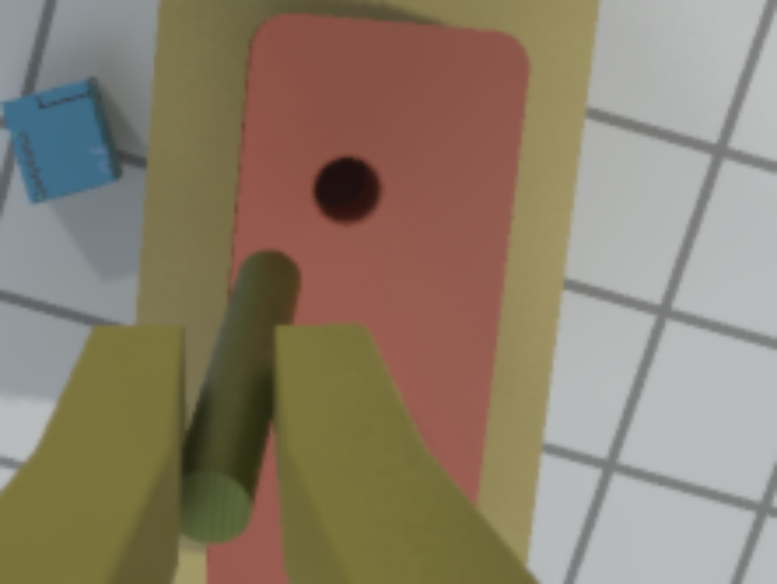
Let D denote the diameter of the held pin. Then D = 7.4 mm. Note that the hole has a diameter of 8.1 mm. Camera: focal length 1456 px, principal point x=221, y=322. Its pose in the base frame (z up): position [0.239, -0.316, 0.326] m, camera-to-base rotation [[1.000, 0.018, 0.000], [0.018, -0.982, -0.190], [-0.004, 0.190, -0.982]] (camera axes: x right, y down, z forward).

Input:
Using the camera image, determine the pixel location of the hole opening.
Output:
x=346, y=190
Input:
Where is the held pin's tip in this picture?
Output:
x=269, y=279
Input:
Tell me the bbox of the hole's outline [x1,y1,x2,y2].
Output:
[314, 157, 379, 223]
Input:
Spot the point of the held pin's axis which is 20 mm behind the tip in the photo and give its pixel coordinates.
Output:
x=247, y=361
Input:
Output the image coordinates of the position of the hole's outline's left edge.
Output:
x=314, y=190
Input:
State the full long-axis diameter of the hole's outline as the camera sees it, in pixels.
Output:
66 px
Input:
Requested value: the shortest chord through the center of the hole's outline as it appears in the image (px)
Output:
64 px
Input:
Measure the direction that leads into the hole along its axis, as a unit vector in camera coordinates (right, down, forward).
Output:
[0.00, -0.19, 0.98]
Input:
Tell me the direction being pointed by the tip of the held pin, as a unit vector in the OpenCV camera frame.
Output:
[0.14, -0.44, 0.89]
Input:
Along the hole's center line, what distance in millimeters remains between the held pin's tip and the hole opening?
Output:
Unclear when looking along the axis: roughly 9 to 29 mm. A side view would help.
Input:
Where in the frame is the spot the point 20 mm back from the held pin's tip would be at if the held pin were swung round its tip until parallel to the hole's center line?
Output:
x=275, y=311
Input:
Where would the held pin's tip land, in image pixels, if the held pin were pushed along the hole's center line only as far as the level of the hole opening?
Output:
x=265, y=258
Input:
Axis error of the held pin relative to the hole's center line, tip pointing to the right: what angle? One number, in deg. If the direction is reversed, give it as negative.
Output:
+8
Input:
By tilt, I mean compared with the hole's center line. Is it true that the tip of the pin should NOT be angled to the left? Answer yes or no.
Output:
no
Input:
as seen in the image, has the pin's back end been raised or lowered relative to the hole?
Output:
it's been lowered.
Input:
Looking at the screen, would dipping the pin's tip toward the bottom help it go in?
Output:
Yes
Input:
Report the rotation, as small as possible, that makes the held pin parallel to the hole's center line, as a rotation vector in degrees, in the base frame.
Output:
[-16, 8, 0]
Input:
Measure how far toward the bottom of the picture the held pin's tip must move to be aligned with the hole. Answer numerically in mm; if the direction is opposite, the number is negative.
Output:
-9
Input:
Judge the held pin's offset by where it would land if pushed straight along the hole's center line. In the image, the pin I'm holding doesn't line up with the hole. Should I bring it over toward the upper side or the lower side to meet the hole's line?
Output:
upper
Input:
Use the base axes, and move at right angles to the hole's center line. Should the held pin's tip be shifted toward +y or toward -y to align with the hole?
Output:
+y
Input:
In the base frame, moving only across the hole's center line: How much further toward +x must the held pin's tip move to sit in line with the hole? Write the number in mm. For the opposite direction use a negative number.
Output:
+10
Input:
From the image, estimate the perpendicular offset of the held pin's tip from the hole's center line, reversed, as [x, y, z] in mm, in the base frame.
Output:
[9.8, 8.7, 0.0]
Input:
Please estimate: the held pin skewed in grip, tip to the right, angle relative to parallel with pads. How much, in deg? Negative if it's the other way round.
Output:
+8
